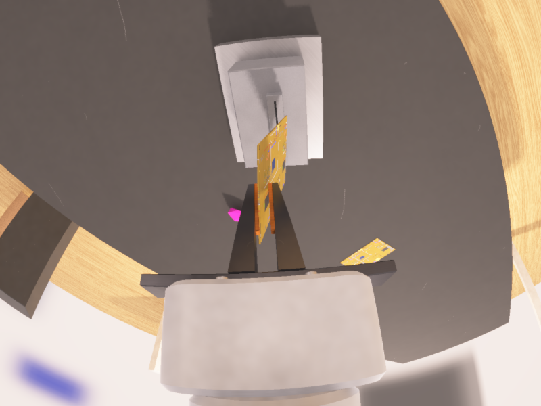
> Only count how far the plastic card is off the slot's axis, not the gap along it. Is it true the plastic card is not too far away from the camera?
No
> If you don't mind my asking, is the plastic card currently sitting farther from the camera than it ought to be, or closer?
farther
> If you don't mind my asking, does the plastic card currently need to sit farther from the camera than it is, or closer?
closer
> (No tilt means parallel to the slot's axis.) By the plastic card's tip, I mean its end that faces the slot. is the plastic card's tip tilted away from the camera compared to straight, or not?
yes
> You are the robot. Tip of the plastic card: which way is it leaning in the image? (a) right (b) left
a
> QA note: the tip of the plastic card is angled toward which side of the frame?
Right
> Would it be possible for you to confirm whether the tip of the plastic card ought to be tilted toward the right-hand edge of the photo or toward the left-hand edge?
It ought to be tilted toward the left-hand edge.
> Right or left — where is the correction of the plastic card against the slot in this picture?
Left
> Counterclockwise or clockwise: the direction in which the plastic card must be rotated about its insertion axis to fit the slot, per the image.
counterclockwise
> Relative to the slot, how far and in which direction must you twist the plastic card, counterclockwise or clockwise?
Twist it 4.4° counterclockwise.
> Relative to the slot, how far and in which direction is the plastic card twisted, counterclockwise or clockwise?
It's twisted 4.4° clockwise.
